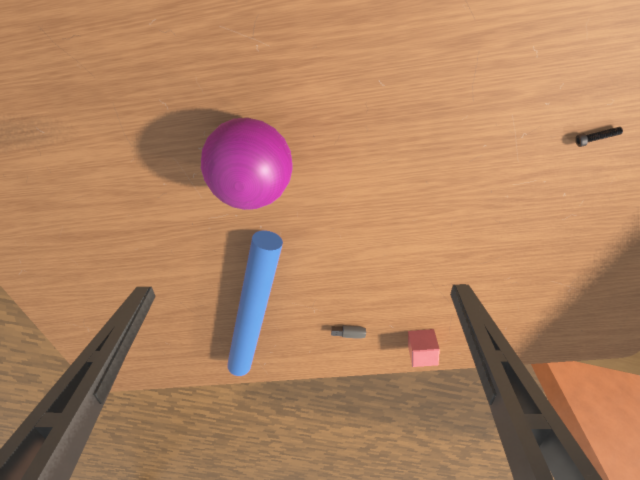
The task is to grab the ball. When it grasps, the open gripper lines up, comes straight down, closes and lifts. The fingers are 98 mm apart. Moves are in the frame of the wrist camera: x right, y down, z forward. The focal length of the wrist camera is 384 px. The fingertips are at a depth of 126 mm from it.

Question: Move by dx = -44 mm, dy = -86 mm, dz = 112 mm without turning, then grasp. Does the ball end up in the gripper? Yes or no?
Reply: No
